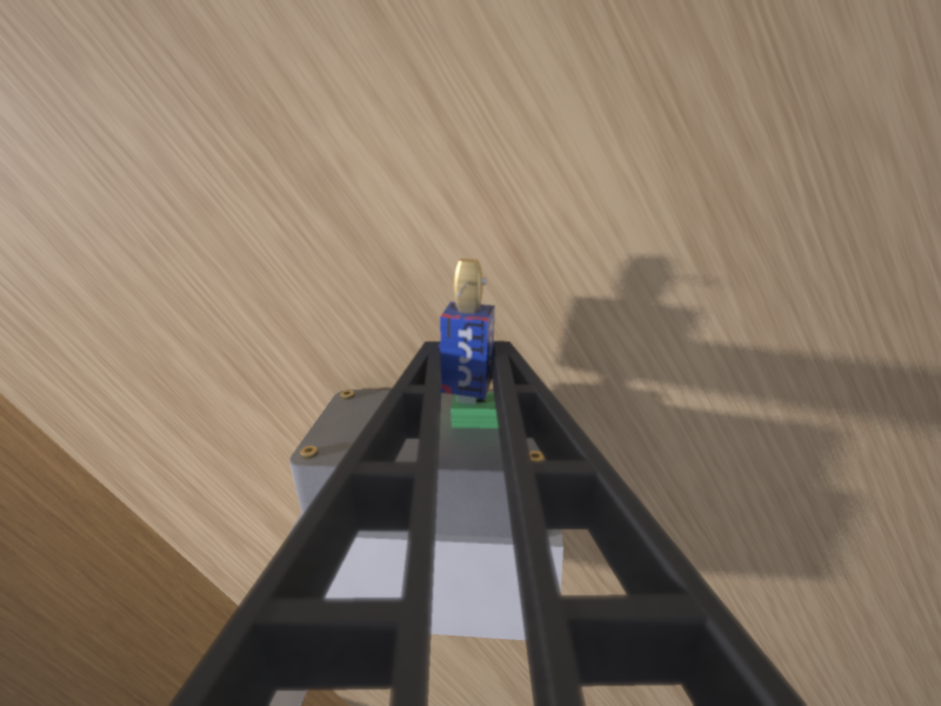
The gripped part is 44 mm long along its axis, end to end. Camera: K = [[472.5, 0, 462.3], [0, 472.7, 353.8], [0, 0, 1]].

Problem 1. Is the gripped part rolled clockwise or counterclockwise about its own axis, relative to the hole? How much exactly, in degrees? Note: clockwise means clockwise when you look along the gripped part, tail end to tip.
Can't tell exactly from this view: probably between 11° clockwise and 18° counterclockwise. A closer look or another angle would help.
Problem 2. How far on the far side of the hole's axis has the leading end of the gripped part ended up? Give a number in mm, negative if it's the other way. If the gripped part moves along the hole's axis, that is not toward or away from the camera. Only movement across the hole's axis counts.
-1.2
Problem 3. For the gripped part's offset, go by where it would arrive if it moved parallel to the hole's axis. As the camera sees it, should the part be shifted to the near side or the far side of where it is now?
the far side
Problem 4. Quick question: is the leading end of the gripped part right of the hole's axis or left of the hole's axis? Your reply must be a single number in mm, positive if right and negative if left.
-2.5
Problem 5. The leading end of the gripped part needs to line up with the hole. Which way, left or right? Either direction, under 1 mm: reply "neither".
right
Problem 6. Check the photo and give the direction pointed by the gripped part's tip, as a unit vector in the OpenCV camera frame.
[0.00, 0.88, 0.47]
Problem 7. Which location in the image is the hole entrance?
[475, 400]
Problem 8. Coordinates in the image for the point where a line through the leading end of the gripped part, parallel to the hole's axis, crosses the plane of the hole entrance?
[467, 402]
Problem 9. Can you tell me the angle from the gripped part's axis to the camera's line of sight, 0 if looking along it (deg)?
56°
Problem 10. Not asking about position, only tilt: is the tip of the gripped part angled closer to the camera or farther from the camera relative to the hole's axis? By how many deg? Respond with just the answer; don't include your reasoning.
farther, 4°
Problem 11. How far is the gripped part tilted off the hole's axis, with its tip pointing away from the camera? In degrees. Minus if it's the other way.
4
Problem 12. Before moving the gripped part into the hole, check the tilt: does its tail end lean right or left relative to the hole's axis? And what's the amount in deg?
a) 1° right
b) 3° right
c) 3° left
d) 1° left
b
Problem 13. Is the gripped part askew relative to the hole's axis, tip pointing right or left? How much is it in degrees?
left, 3°
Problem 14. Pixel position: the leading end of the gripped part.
[467, 401]
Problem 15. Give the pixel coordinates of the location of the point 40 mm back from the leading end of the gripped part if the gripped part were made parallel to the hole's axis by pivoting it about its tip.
[461, 272]
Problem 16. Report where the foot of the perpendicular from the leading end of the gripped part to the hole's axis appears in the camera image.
[475, 399]
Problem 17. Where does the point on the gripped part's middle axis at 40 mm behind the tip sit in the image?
[468, 275]
